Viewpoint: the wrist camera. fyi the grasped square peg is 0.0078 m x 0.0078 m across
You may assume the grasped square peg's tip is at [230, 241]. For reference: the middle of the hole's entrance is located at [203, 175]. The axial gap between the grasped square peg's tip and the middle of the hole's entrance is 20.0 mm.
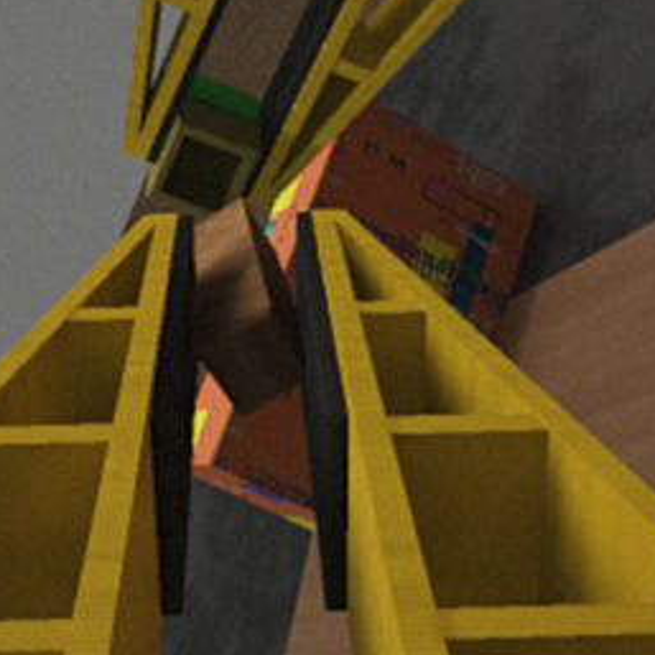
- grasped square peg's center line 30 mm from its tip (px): [252, 348]
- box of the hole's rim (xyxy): [159, 134, 247, 215]
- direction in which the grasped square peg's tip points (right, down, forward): [-0.09, -0.25, 0.96]
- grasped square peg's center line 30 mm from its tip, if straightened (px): [230, 389]
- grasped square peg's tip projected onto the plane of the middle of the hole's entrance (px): [230, 174]
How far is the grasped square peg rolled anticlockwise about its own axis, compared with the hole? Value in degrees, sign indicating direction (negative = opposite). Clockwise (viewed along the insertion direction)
-34.9
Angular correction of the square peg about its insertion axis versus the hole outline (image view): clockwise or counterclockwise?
counterclockwise
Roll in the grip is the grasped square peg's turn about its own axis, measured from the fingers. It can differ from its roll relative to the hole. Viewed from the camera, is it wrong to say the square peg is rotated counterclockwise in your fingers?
No
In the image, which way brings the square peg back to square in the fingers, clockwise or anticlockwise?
clockwise
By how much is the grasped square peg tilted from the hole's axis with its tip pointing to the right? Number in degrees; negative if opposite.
-3.6
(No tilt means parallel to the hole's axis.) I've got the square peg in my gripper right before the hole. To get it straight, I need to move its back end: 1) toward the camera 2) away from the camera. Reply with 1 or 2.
2
